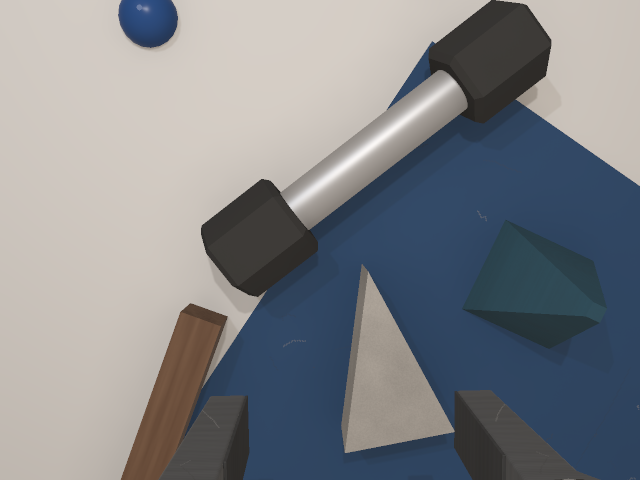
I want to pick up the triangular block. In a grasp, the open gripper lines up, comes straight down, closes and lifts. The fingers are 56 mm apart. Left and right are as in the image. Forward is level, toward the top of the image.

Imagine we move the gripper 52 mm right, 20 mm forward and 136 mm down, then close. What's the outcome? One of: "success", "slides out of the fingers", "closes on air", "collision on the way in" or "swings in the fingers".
collision on the way in

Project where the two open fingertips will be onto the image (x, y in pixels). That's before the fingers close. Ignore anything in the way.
[377, 274] and [481, 273]

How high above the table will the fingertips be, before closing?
11 mm

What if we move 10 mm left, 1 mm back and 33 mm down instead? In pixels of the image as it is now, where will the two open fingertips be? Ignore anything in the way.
[230, 385] and [397, 381]
